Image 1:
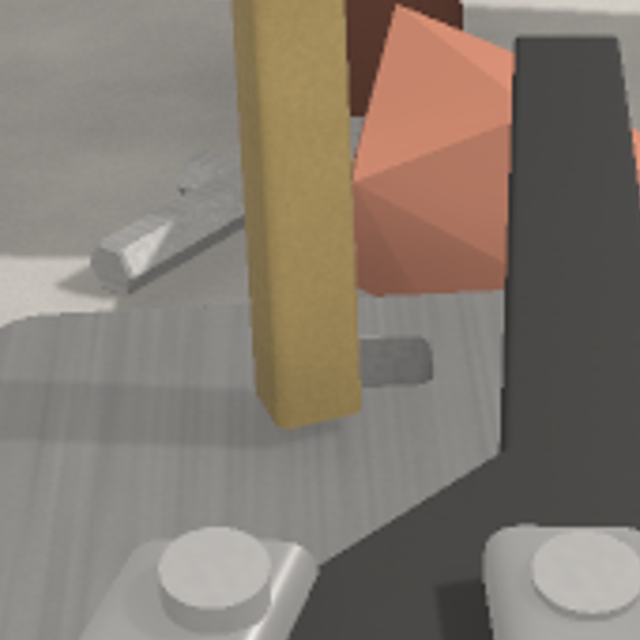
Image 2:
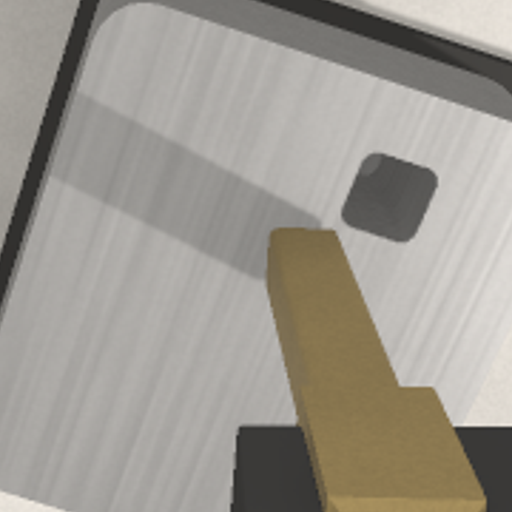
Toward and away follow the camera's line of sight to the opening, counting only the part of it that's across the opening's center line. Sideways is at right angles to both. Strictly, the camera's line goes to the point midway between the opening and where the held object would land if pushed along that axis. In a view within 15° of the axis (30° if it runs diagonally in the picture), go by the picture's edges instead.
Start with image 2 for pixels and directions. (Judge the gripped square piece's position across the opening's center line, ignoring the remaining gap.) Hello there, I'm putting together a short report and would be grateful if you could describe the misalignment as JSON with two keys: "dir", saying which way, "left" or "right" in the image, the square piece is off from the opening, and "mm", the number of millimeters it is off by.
{"dir": "left", "mm": 14}
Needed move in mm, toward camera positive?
2 mm
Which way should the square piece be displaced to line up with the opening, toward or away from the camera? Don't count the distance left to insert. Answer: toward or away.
toward
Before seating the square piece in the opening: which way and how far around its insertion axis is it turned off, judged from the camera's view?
counterclockwise 18°
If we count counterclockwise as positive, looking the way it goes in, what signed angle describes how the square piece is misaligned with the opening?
18°
